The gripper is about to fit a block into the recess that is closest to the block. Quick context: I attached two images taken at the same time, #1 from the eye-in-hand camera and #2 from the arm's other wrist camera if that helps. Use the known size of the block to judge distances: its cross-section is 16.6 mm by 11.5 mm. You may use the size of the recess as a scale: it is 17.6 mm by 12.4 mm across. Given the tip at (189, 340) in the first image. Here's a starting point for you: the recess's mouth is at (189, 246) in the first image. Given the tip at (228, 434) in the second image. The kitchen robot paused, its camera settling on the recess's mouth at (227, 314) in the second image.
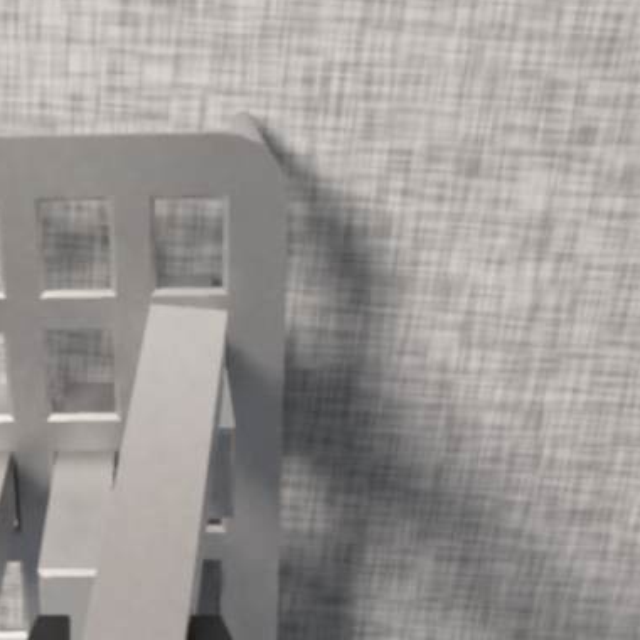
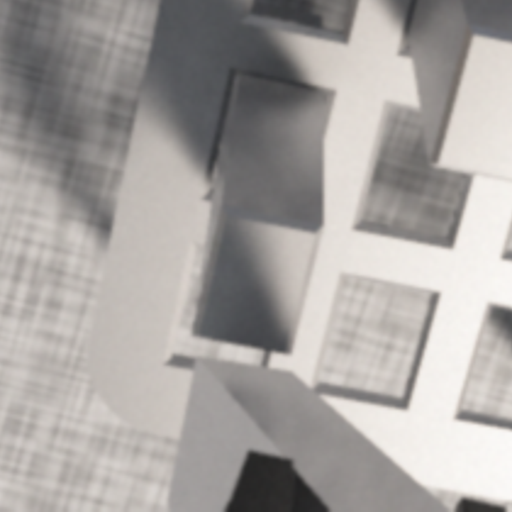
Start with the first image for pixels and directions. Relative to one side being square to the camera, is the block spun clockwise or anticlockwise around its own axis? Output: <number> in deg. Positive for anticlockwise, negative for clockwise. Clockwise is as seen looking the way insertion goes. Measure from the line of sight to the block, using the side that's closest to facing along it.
6
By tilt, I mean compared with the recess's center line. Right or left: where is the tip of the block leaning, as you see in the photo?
right
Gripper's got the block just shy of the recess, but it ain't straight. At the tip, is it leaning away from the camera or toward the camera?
Toward
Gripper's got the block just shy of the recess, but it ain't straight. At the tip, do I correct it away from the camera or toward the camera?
Away
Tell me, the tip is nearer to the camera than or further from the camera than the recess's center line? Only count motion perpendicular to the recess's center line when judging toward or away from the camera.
further
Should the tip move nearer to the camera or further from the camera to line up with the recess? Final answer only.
nearer
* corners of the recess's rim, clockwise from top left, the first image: (155, 200), (223, 199), (223, 289), (156, 290)
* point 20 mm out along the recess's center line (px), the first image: (193, 285)
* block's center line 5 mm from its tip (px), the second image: (236, 444)
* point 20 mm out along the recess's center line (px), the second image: (218, 398)
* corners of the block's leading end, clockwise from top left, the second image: (200, 362), (282, 375), (256, 505), (173, 494)
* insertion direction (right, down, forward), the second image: [-0.02, -0.29, 0.96]
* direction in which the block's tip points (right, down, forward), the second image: [-0.27, 0.09, 0.96]
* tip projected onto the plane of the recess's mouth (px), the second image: (242, 289)
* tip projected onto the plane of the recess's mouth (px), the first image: (183, 267)
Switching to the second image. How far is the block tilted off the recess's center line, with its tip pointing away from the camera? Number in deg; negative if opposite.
23
